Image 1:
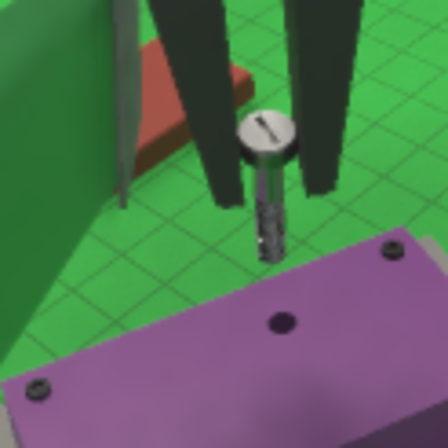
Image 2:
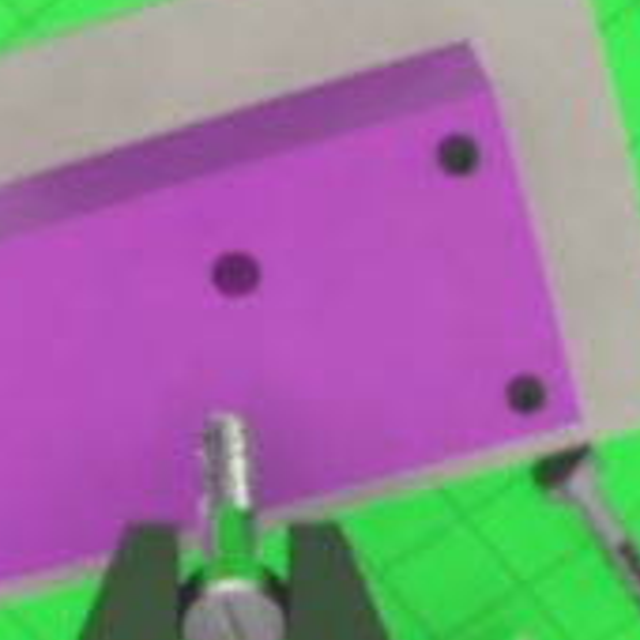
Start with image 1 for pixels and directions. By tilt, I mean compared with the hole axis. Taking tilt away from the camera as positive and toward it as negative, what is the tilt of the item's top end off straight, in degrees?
-7°
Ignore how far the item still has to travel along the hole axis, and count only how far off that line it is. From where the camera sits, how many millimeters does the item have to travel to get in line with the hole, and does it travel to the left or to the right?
0.7 mm, to the right
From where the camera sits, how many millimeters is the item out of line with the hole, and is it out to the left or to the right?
0.7 mm, to the left
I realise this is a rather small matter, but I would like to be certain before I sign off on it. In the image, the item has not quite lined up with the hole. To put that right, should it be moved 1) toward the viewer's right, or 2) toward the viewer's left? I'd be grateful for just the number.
1
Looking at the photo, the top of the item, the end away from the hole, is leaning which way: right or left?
right
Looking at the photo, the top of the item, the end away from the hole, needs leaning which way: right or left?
left
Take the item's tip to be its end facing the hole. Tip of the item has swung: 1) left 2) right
1
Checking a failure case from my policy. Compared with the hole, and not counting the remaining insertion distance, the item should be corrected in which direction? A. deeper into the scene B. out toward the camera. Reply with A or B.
A
